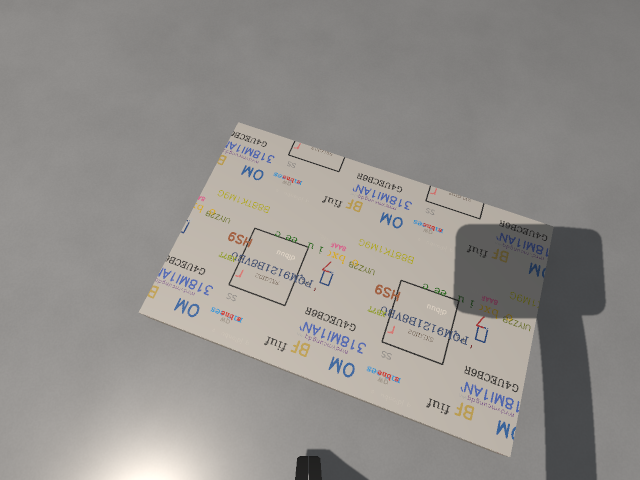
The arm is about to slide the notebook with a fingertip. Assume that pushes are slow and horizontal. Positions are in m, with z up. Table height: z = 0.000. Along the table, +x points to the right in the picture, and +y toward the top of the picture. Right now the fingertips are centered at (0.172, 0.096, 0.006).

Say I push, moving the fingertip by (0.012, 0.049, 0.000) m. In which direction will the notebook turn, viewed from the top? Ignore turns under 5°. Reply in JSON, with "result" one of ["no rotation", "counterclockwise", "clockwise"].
{"result": "no rotation"}
